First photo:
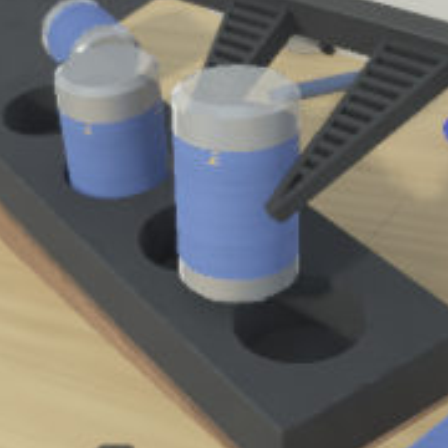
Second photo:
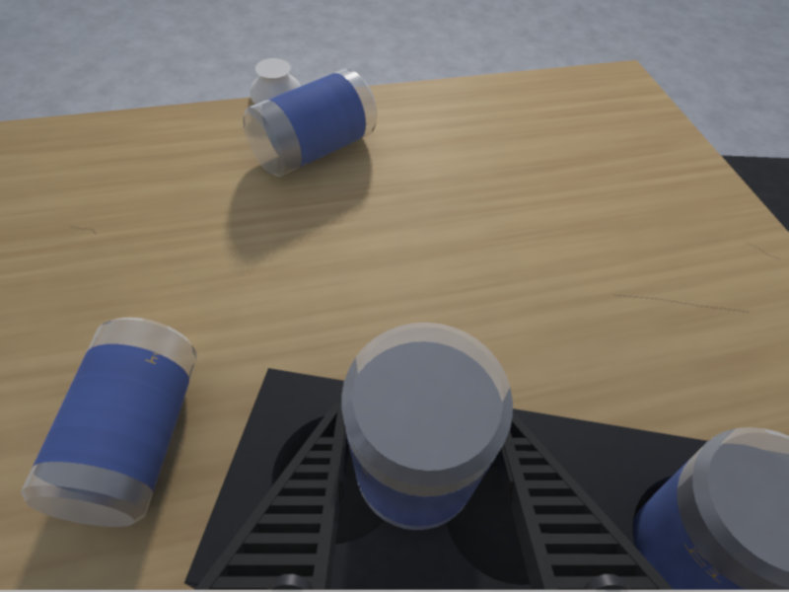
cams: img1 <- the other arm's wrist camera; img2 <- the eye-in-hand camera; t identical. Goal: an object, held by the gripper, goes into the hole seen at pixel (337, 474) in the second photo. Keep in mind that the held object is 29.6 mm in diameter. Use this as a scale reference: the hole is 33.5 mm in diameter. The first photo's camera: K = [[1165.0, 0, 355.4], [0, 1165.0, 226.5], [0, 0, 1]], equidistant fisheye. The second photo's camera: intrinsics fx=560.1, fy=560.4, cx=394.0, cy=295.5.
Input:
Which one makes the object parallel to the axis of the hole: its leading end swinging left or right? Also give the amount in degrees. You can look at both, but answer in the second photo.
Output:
right, 1°
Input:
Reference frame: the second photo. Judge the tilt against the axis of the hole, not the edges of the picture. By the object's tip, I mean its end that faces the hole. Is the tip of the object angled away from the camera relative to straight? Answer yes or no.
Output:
yes
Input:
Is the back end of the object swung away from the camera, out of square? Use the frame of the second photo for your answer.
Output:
No
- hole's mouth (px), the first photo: (300, 317)
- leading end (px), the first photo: (239, 275)
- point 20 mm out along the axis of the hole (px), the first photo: (297, 251)
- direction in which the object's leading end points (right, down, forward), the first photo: [-0.03, 0.88, 0.48]
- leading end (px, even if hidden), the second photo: (415, 467)
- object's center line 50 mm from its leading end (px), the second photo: (427, 396)
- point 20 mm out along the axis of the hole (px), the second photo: (326, 442)
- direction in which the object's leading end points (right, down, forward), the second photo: [-0.01, 0.51, 0.86]
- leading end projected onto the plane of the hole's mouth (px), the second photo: (415, 471)
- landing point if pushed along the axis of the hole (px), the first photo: (239, 285)
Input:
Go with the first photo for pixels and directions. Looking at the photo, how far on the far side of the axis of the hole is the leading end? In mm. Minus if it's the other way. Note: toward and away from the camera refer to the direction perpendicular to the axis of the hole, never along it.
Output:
14
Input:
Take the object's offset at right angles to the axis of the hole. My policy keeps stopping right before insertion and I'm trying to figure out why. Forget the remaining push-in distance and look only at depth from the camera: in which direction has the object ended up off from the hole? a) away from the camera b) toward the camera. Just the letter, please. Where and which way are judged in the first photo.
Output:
a
